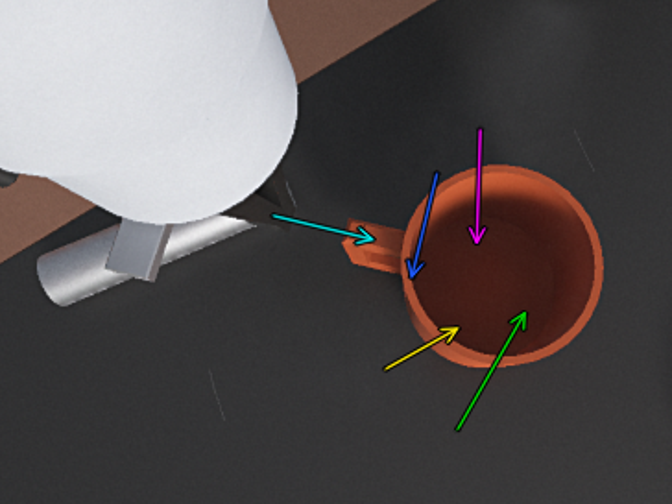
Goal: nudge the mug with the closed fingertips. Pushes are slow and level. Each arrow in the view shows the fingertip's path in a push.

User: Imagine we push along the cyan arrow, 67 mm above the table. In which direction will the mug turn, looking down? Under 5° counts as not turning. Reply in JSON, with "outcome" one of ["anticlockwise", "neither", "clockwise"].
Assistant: {"outcome": "neither"}
